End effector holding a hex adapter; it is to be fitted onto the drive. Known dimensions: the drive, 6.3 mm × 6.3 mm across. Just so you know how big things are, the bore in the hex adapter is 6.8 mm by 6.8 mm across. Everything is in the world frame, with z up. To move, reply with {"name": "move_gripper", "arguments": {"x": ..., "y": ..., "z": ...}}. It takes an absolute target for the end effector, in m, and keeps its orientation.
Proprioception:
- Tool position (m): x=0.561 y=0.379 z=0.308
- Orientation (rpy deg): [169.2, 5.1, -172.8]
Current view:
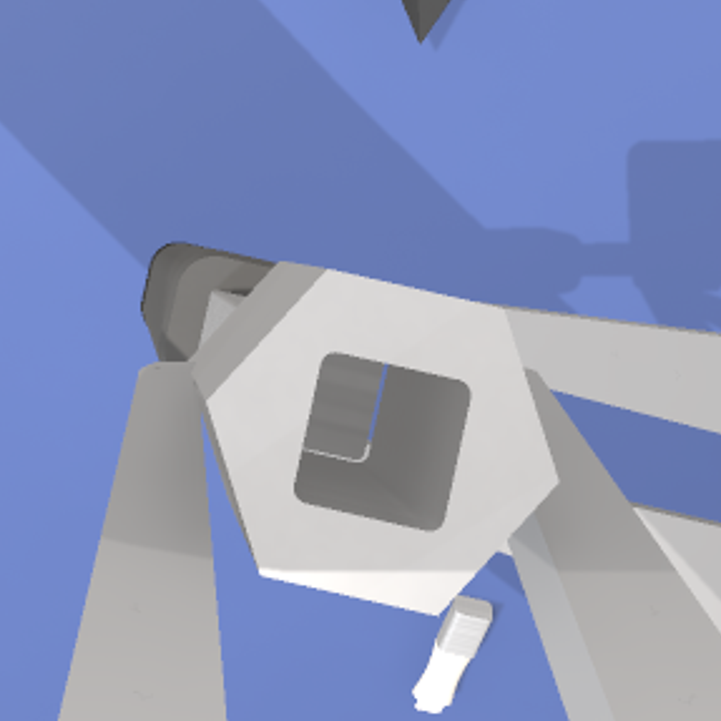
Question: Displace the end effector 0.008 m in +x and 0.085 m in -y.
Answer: {"name": "move_gripper", "arguments": {"x": 0.569, "y": 0.294, "z": 0.308}}
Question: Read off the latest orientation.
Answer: [169.2, 5.1, -172.8]
